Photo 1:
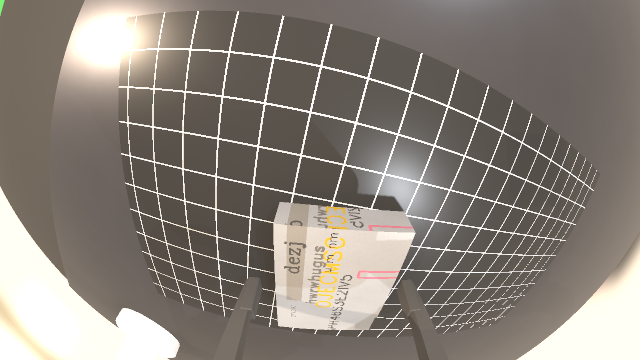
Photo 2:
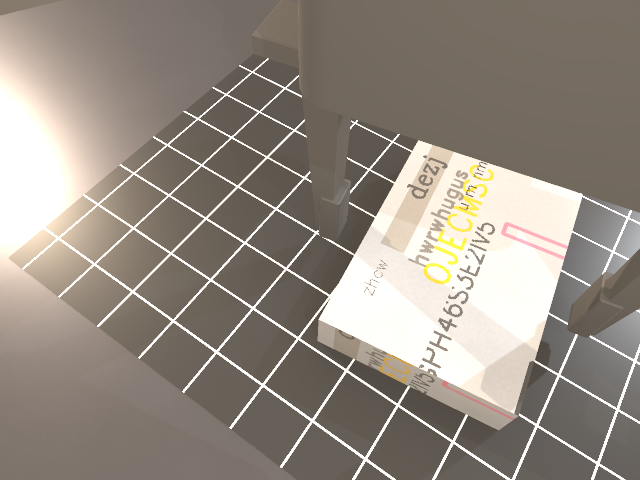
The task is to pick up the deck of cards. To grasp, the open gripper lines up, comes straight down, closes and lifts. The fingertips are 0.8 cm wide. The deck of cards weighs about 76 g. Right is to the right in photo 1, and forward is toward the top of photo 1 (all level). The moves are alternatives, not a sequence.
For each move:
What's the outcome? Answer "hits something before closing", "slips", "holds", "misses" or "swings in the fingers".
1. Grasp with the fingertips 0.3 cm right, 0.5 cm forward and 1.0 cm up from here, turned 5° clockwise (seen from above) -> misses
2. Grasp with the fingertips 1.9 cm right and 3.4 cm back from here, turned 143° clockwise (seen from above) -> slips
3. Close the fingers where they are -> holds
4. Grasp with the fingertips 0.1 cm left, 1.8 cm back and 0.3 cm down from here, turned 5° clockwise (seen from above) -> holds
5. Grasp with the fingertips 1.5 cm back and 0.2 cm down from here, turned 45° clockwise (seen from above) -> hits something before closing
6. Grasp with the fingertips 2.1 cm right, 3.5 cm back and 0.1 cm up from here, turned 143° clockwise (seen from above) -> slips
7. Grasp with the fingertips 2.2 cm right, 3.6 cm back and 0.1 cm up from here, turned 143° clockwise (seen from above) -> slips
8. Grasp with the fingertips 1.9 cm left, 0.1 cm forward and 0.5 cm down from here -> hits something before closing
